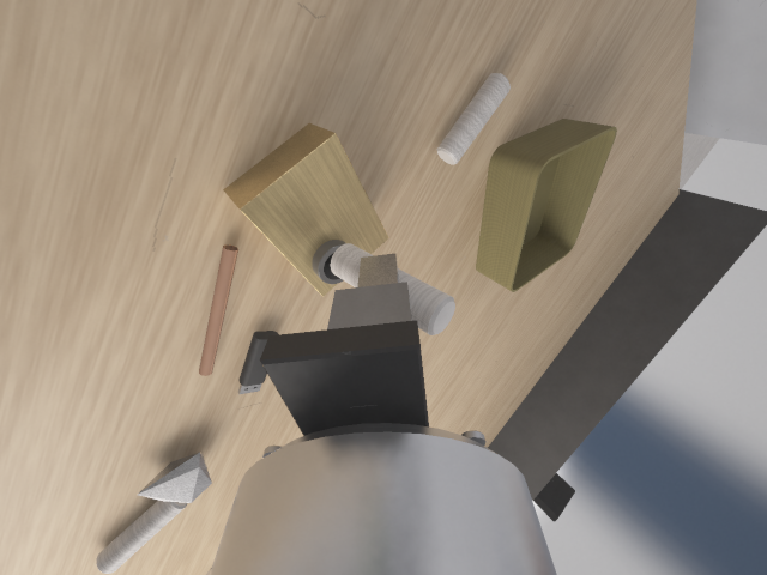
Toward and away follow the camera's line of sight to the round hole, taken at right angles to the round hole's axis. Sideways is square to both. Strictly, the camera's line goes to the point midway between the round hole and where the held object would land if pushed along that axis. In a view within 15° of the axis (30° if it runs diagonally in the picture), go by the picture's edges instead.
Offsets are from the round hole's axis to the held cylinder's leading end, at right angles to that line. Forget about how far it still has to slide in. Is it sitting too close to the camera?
Yes
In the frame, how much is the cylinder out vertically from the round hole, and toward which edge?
3.8 mm, toward the top edge
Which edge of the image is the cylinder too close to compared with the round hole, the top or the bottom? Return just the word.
top
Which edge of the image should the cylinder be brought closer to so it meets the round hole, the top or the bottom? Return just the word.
bottom
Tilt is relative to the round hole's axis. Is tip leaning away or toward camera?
toward
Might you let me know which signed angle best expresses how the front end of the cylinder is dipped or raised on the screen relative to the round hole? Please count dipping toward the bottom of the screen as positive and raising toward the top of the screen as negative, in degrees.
+9°
